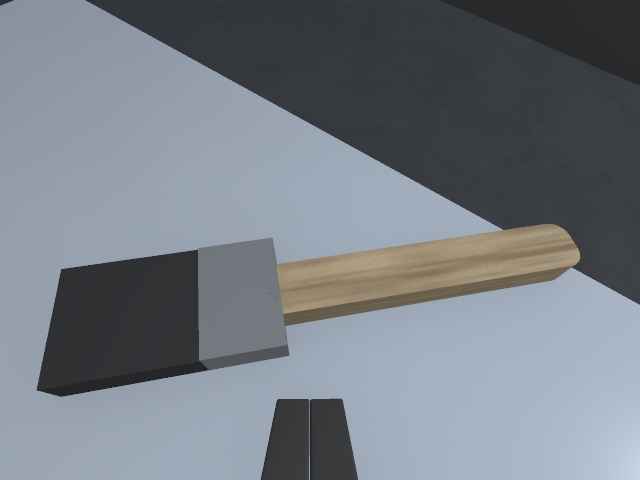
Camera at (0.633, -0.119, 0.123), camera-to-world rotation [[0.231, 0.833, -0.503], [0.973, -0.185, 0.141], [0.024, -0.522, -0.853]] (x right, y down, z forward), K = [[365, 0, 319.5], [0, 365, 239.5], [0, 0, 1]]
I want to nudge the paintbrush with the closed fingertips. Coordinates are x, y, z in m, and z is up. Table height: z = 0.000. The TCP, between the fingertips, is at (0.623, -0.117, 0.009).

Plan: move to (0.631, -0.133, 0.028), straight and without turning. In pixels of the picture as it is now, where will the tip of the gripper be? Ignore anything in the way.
(248, 470)

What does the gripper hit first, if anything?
Nothing

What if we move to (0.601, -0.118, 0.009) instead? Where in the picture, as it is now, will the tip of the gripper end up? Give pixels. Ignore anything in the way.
(291, 343)

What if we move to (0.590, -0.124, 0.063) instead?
(238, 225)

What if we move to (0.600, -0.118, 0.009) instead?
(290, 342)
